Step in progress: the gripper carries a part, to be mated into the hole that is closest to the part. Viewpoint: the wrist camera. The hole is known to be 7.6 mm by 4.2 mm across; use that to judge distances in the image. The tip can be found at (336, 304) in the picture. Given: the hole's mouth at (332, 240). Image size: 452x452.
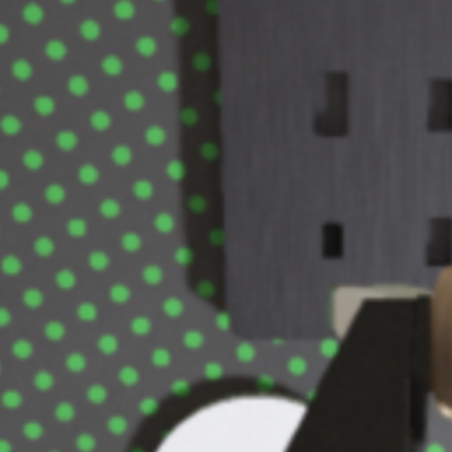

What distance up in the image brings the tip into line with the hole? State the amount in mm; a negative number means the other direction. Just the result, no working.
0.6
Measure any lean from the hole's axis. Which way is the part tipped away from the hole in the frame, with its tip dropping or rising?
dropping
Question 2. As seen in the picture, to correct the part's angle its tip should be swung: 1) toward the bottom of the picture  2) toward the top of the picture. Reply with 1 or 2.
2
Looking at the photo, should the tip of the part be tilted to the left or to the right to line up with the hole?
To the right.
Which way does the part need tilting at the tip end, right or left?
Right
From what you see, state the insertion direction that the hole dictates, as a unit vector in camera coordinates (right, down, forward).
[-0.07, -0.24, 0.97]
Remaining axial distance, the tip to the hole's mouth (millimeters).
Can't tell exactly when looking along the axis: roughly 59 to 87 mm. A side view would settle it.
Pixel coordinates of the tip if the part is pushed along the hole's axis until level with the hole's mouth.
(346, 243)
